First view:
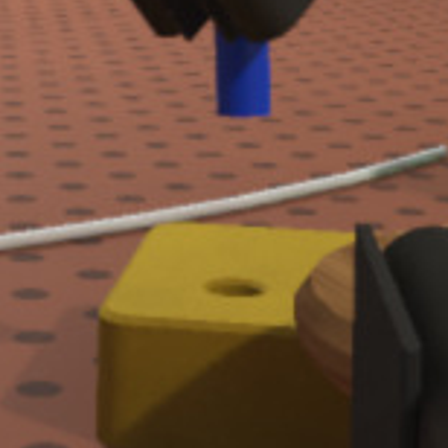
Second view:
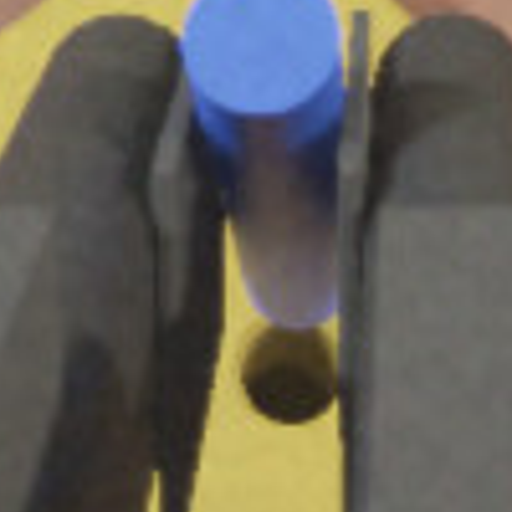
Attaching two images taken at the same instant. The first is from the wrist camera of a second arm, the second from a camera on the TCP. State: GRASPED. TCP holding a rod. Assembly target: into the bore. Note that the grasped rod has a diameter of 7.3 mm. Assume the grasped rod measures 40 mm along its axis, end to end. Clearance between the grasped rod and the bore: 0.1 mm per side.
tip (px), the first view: (243, 114)
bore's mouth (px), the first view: (235, 287)
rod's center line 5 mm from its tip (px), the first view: (242, 76)
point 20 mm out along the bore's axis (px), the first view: (240, 139)
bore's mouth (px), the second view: (292, 369)
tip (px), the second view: (300, 270)
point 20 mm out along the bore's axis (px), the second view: (304, 297)
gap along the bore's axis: 23 mm
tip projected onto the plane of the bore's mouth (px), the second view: (287, 356)
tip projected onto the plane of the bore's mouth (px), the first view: (238, 285)

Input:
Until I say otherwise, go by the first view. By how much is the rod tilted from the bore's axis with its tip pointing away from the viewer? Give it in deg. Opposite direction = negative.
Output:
-3.6

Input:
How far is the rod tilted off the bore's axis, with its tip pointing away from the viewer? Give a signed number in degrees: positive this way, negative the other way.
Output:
-3.6

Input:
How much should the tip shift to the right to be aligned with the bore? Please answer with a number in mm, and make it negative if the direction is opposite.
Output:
0

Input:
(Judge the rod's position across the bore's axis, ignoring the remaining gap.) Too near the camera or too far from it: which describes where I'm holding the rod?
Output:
Too far from it.

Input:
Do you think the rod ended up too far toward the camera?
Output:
No
